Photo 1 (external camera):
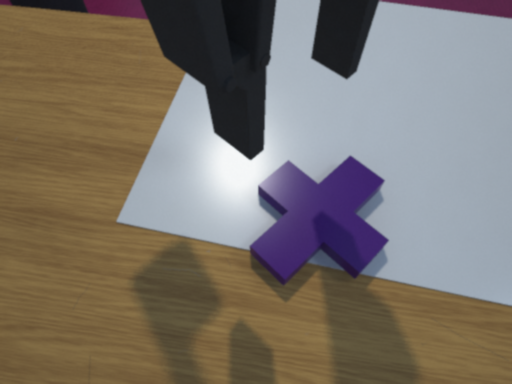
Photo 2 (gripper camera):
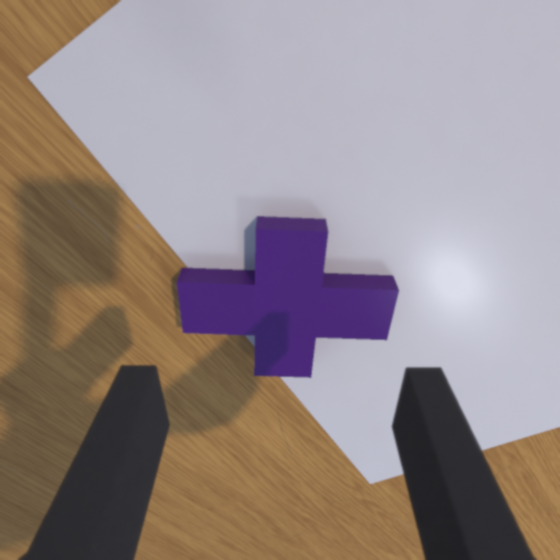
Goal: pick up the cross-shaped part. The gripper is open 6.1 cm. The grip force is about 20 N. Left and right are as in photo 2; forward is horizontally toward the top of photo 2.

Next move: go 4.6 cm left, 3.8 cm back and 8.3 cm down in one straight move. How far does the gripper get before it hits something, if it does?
About 9.5 cm
